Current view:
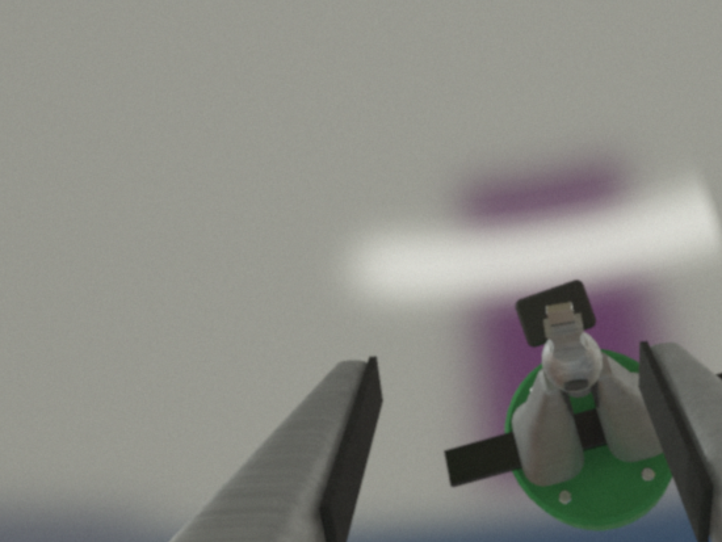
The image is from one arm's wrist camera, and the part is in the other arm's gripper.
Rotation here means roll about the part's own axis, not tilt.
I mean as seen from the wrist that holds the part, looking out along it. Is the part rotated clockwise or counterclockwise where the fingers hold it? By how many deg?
Counterclockwise, 7°
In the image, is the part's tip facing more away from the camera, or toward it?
Toward
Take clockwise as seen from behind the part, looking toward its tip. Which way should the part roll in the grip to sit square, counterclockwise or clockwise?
Clockwise
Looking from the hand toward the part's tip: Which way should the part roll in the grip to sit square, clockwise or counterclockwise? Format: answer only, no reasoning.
Clockwise
